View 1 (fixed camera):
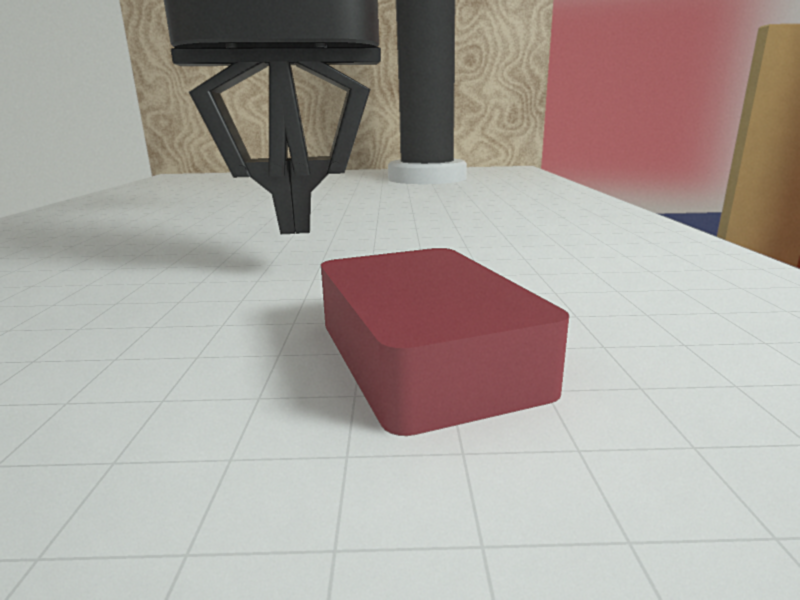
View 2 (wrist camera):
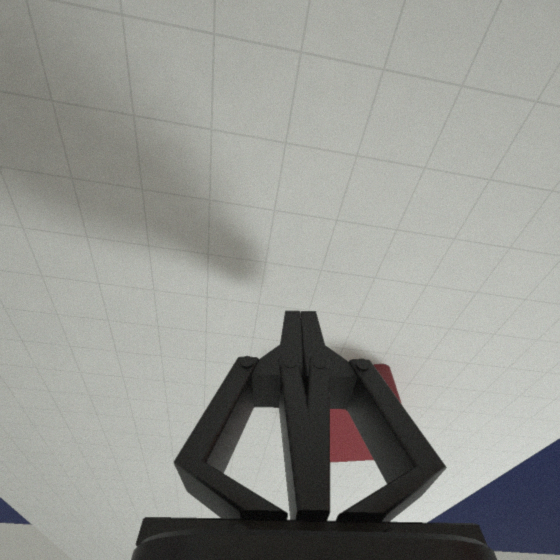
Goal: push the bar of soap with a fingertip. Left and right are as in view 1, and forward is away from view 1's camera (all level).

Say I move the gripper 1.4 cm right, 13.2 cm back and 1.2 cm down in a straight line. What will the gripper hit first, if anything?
Nothing
